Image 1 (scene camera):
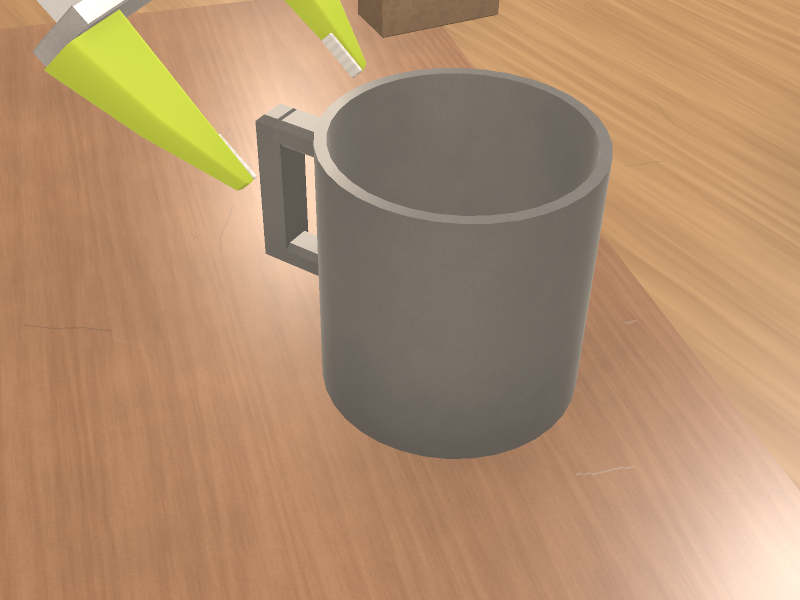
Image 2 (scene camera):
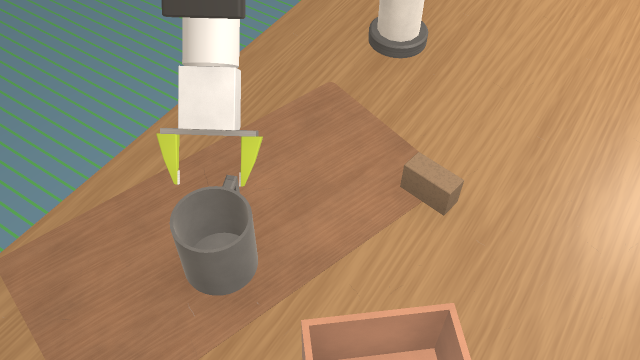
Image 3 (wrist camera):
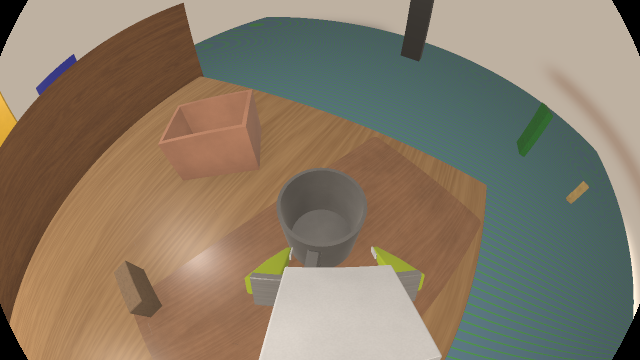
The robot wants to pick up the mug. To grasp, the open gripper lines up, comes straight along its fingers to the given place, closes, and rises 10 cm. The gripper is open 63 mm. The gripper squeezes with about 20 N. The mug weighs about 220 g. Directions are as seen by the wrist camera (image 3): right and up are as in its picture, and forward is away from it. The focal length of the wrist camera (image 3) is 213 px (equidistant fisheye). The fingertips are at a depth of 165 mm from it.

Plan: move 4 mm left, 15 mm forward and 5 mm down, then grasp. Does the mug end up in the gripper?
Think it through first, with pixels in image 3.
Open fingertips: [291, 249] and [362, 249]
Their height above the table: 68 mm
Way in: clear.
The fingers overlap it by 9 mm from their tips.
Width at the pads: 20 mm
Once gripped, the pads press on it head-on.
Weight: about 220 g
Center of mass: [320, 230]
The pads can hold that.
Answer: Yes.
